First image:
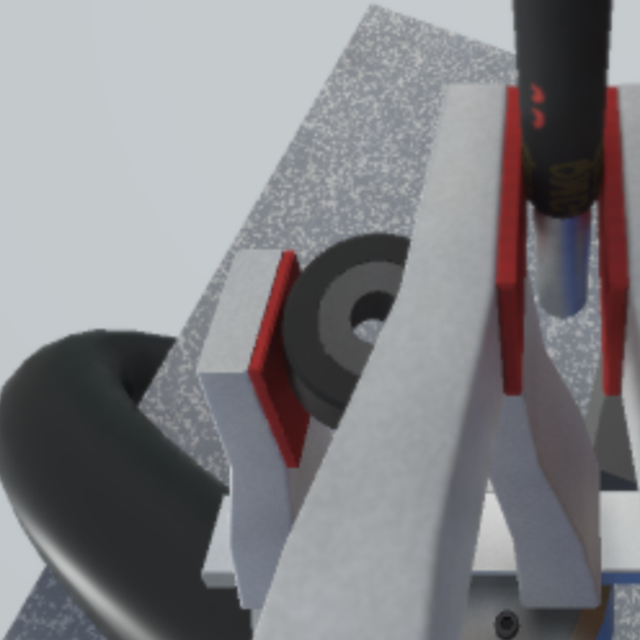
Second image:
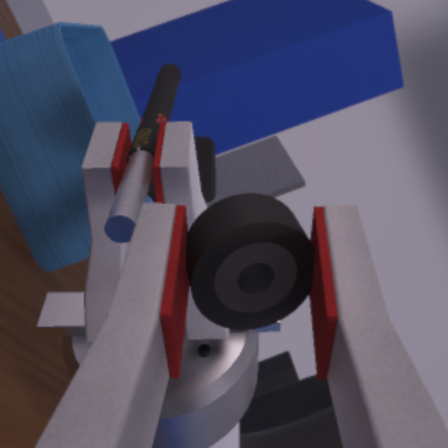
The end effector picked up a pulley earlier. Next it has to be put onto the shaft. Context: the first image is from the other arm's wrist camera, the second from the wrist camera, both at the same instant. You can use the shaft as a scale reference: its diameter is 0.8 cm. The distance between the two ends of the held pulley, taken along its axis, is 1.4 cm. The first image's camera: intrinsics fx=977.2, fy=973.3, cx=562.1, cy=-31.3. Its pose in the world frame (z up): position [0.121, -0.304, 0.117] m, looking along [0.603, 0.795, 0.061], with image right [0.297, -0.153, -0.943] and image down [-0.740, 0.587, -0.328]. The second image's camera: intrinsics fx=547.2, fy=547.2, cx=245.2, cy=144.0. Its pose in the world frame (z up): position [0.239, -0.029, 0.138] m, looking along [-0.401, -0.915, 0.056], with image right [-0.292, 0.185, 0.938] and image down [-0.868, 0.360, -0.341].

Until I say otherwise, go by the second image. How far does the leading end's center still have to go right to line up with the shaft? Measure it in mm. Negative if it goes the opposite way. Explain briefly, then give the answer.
Leading end at (242, 243), shaft at (120, 229)
Gap along the axis ≈ 3.1 mm
Pushed straight on, it lands at (241, 236)
Its miss has a component of 121.1 px right
Scale that way ≈ 4.07 px/mm
Offset = 121.1 / 4.07 = 29.8 mm
Answer: -29.8
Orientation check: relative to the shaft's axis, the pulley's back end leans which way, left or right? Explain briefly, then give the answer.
Leading end at (242, 243)
10 mm back along its center line: (252, 268)
If it were straight, that would be at (243, 269)
The difference has a component of 8.7 px right
At about 4.37 px/mm, that's 8.7 / 4.37 = 2.0 mm
Its back end leans asin(2.0 / 10) = 12° that way, so its leading end points left
Answer: right
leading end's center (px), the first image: (376, 316)
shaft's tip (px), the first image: (562, 293)
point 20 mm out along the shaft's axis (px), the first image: (562, 335)
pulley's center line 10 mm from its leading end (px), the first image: (373, 337)
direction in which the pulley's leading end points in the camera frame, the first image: [0.20, -0.62, -0.76]
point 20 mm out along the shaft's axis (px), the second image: (104, 281)
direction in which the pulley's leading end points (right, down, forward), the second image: [-0.23, -0.40, 0.89]
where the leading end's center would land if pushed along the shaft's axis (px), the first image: (374, 309)
